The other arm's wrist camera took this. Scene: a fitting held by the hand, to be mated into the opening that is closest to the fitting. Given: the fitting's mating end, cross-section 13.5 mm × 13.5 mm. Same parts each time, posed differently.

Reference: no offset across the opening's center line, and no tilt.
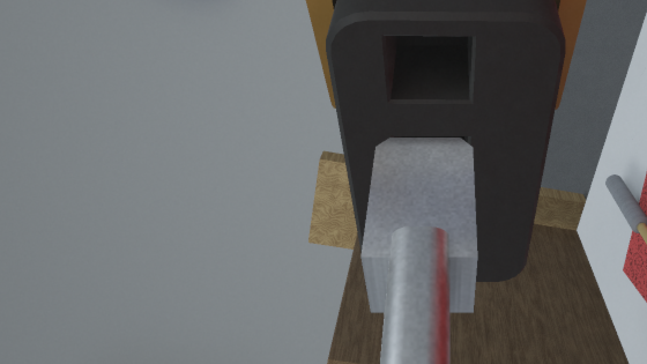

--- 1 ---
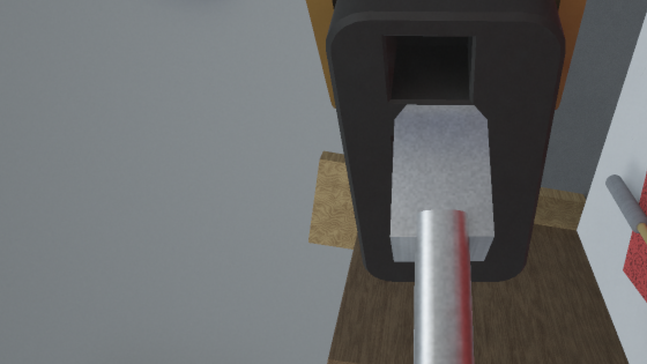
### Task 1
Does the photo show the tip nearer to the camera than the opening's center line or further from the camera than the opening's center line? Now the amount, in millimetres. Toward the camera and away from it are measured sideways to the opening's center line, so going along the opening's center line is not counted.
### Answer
Nearer, 1.7 mm

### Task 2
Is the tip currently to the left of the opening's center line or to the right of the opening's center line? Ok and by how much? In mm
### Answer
Right, 1.9 mm

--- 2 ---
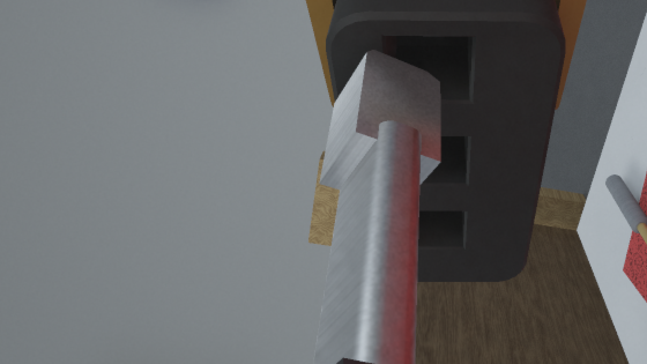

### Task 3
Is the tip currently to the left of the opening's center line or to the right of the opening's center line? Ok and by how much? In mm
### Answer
Left, 7.2 mm

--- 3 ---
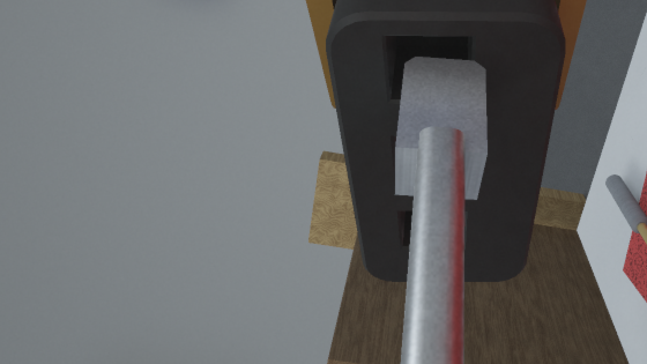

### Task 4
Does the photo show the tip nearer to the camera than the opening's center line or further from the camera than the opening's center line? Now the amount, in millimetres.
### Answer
Further, 0.8 mm

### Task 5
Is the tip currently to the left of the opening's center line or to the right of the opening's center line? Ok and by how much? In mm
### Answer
Right, 2.4 mm

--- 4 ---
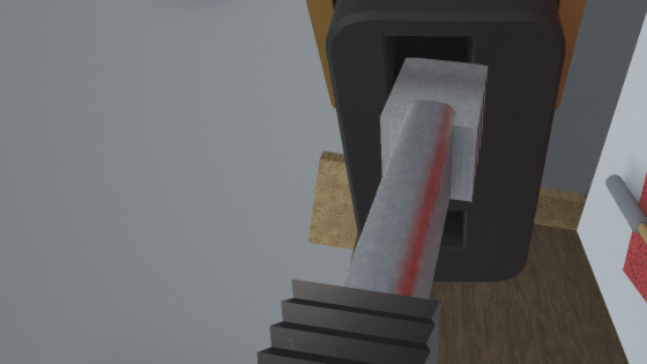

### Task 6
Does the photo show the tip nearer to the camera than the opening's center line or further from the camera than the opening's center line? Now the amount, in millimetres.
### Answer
Nearer, 0.2 mm

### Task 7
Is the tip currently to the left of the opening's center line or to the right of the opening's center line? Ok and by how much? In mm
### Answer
Right, 3.3 mm

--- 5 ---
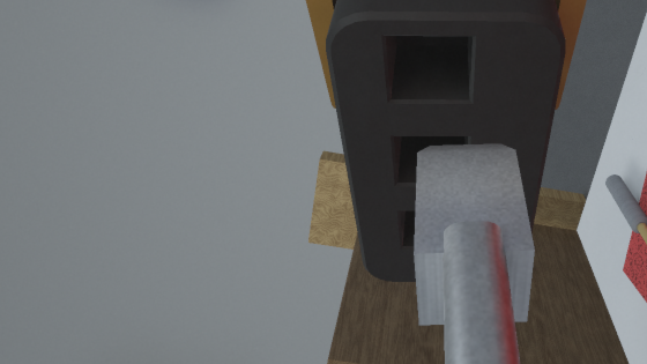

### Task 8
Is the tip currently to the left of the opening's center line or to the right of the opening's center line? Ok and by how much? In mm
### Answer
Right, 5.9 mm

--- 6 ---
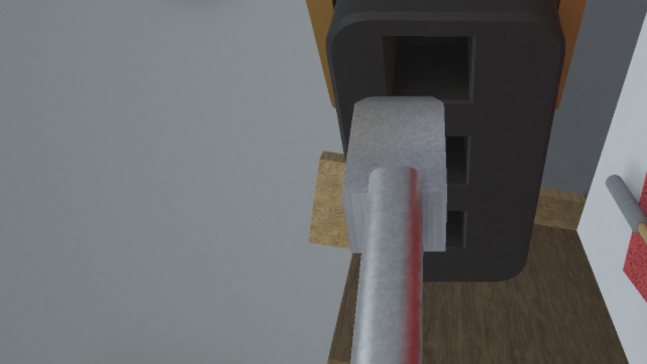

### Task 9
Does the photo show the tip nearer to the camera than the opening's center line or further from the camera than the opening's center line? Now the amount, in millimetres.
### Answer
Further, 0.8 mm

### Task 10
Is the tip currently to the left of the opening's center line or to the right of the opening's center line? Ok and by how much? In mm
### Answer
Left, 4.2 mm

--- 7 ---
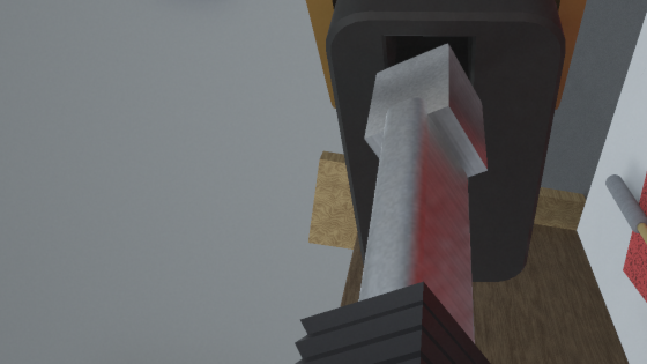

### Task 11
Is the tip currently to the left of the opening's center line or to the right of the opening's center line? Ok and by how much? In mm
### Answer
Right, 0.2 mm
